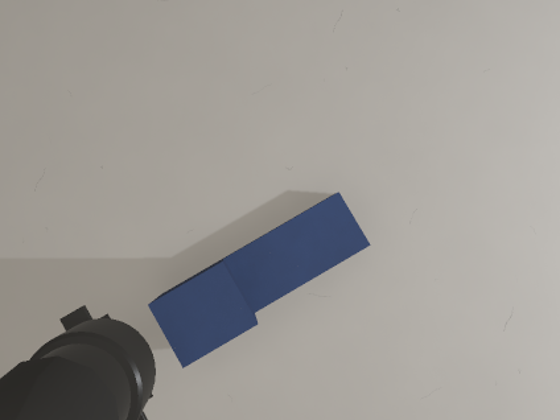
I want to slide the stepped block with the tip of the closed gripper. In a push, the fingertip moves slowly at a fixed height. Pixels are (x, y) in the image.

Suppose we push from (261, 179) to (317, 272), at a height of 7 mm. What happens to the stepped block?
It slides, and turns clockwise by about 35° (seen from above).
